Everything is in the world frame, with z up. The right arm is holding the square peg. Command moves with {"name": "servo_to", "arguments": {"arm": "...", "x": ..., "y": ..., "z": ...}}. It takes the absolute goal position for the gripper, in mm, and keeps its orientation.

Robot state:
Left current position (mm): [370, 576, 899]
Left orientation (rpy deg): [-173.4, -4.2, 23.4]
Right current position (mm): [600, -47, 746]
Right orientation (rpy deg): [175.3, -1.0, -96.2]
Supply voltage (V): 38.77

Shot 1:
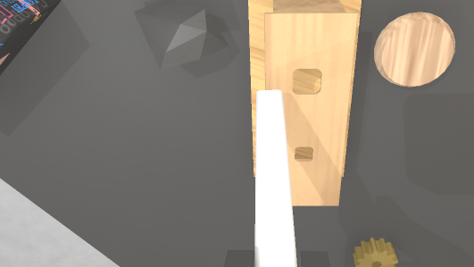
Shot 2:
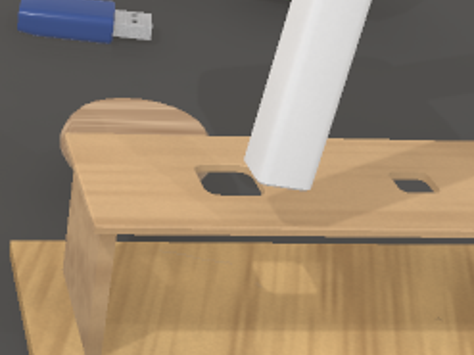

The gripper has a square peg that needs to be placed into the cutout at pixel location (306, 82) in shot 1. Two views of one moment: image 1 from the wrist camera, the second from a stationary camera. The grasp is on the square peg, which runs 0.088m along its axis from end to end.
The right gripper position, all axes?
[600, -47, 746]

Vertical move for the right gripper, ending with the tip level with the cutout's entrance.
{"name": "servo_to", "arguments": {"arm": "right", "x": 600, "y": -47, "z": 736}}
